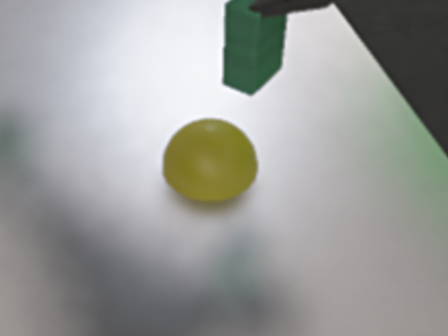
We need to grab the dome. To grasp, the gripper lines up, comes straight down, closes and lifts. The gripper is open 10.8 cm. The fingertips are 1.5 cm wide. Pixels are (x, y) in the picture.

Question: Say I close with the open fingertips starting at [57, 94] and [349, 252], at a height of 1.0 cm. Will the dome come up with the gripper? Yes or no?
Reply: No
